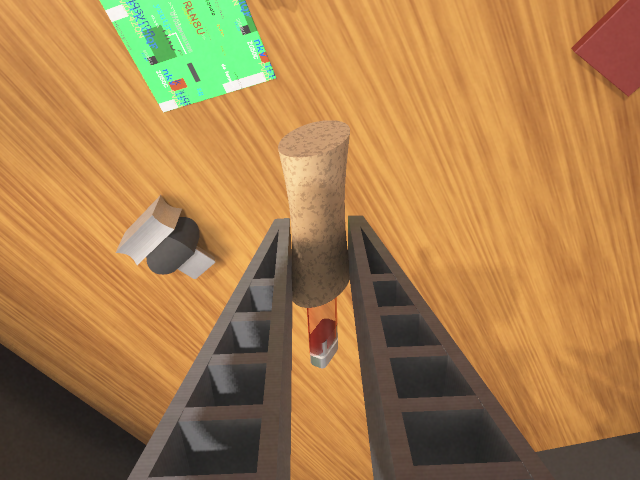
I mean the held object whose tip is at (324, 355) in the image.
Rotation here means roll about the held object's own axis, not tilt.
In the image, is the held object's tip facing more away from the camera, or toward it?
Away
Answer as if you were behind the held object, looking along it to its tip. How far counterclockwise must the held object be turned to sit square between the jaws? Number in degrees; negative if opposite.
30
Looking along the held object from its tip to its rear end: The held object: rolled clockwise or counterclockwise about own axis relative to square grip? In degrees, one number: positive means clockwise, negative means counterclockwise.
-30
